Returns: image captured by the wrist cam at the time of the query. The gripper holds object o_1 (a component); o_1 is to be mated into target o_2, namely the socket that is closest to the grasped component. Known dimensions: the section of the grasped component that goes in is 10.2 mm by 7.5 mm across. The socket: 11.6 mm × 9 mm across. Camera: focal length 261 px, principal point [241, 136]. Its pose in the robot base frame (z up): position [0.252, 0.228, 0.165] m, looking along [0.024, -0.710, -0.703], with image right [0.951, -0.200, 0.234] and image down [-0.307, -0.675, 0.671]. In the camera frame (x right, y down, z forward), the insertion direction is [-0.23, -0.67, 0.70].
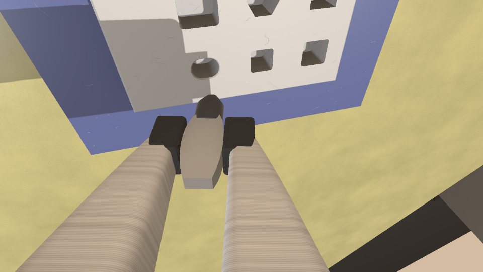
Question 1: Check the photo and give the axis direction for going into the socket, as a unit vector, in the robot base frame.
[0.00, 0.00, -1.00]
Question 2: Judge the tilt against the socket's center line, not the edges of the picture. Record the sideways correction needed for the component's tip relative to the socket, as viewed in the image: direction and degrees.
Left, 14°
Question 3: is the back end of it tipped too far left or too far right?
left
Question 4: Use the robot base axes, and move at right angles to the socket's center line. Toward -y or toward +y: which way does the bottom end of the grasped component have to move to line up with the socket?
+y
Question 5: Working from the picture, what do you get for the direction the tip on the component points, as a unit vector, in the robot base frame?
[0.24, -0.04, -0.97]
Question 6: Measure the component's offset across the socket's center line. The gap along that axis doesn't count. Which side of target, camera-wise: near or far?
Far.
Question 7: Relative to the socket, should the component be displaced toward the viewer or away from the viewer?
Toward the viewer
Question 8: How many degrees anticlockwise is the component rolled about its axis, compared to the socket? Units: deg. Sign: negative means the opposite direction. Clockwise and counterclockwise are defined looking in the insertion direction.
-2
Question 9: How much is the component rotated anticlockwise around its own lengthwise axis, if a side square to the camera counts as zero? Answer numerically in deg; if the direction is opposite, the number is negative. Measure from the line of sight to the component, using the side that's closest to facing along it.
+11
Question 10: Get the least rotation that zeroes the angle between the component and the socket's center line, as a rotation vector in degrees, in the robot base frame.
[3, 14, 0]
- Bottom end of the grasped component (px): [211, 97]
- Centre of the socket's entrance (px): [205, 68]
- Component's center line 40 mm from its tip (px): [198, 181]
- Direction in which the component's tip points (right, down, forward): [0.01, -0.70, 0.72]
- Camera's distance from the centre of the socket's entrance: 11.5 cm
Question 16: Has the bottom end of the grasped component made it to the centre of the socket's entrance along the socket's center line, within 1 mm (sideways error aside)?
No
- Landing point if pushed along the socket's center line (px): [206, 77]
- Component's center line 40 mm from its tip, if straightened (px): [233, 178]
